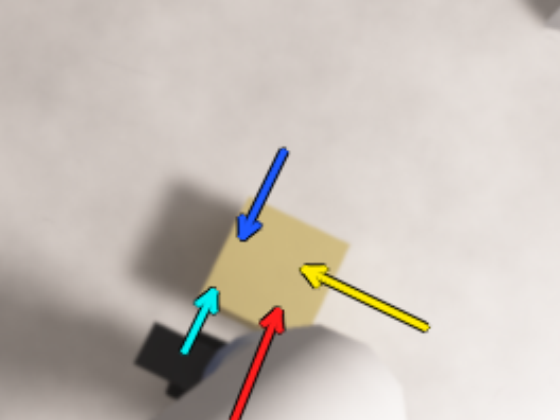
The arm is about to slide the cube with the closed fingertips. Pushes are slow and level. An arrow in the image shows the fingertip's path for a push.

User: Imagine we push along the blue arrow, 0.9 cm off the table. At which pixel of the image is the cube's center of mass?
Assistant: [272, 275]

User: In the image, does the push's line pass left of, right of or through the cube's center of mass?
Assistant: Left of it

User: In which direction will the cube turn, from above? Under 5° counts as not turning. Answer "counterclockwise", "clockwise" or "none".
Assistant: counterclockwise
